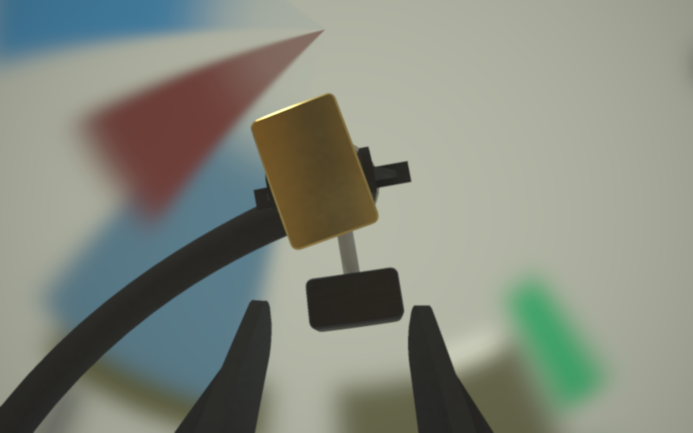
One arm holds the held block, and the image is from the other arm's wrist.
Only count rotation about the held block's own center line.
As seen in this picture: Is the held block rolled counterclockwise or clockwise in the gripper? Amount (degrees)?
9° counterclockwise
